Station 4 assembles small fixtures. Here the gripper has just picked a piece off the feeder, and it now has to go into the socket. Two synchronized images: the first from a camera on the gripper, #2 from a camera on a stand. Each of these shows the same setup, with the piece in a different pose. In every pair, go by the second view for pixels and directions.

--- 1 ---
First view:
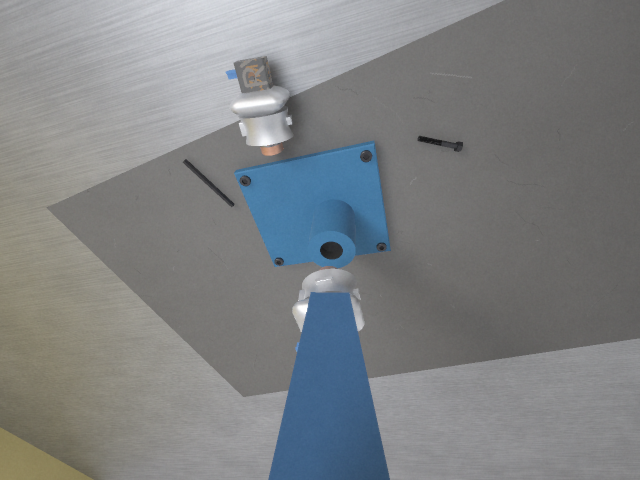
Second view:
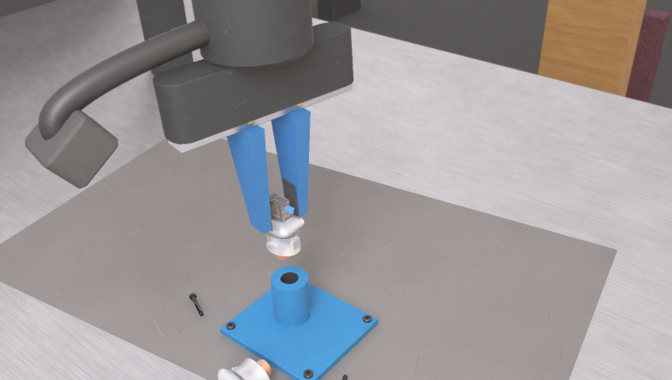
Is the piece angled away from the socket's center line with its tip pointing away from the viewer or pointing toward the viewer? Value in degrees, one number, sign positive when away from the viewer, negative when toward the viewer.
-2.2

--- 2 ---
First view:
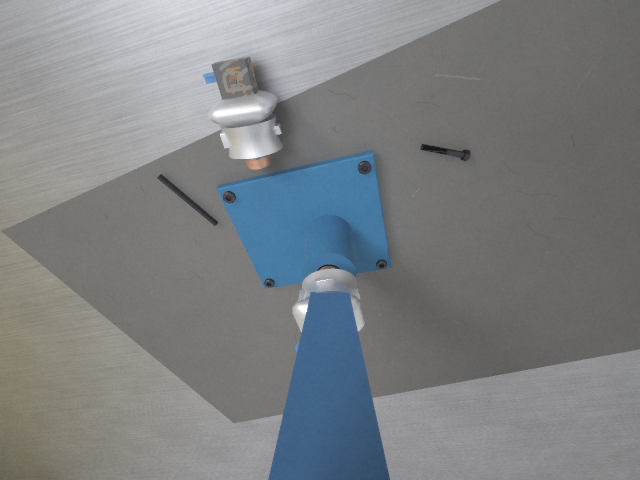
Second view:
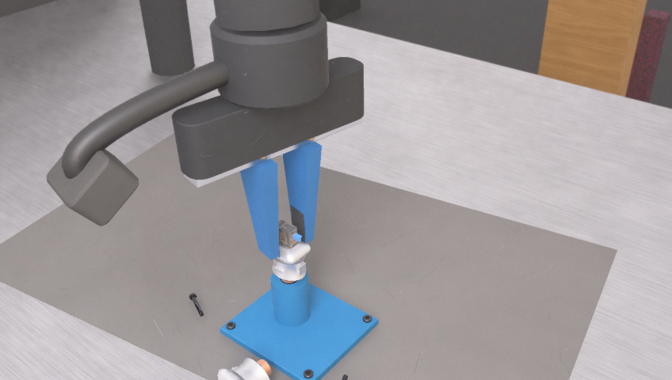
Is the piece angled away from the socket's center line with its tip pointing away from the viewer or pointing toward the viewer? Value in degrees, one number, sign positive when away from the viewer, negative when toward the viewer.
0.0

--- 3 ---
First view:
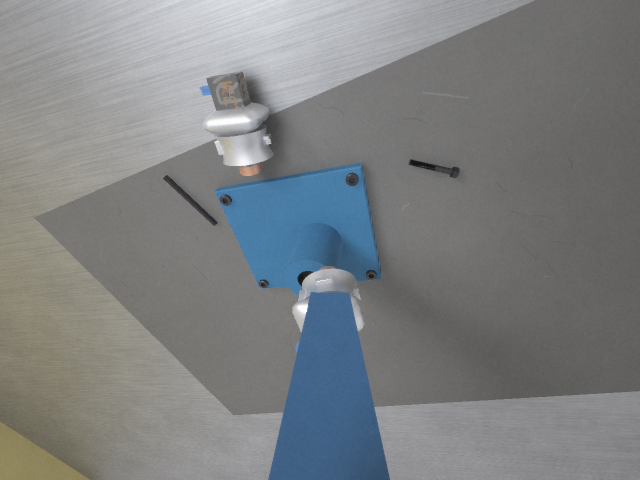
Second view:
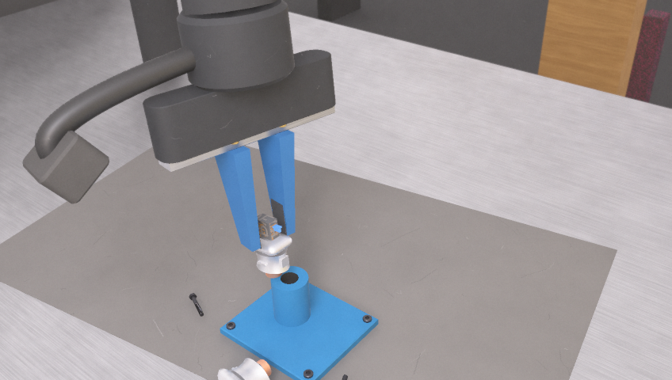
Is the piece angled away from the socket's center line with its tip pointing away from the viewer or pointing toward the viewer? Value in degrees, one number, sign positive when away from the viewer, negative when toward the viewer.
-6.4

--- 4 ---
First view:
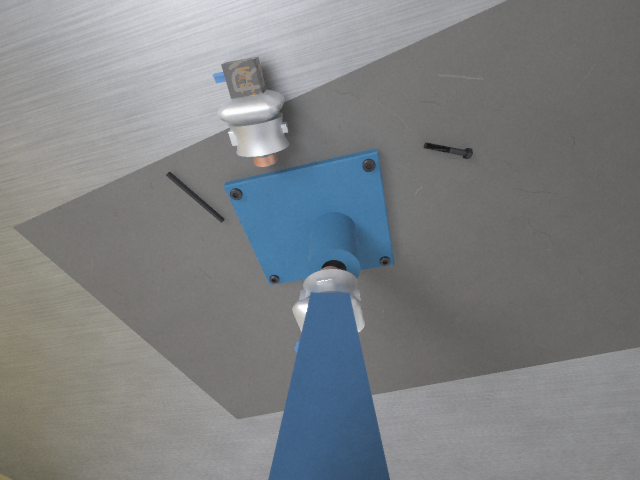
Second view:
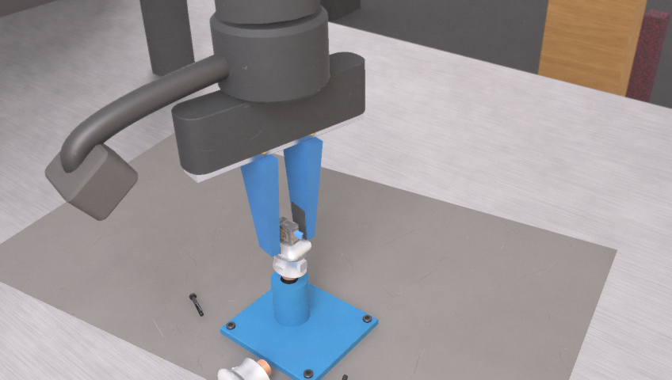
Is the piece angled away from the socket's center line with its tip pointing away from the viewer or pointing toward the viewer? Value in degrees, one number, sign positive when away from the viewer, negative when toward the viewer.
1.2

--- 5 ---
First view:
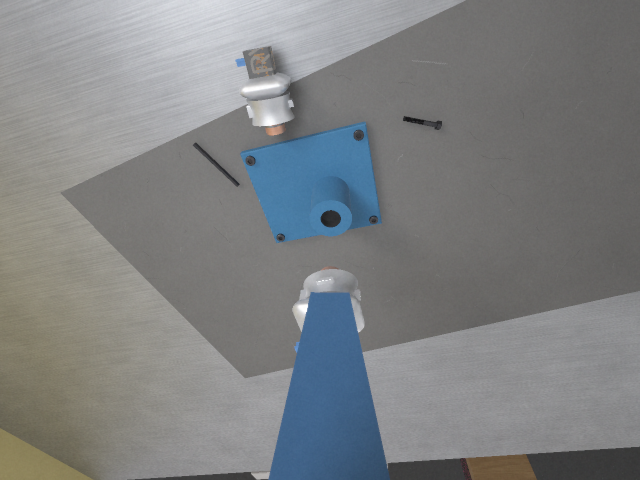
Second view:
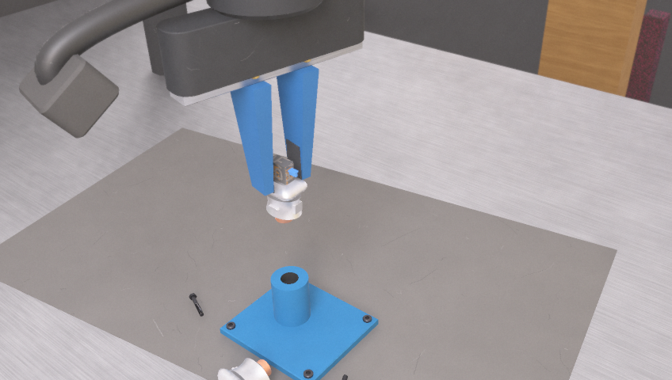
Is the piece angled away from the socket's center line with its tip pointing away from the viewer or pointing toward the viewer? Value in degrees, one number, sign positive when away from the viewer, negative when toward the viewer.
1.6
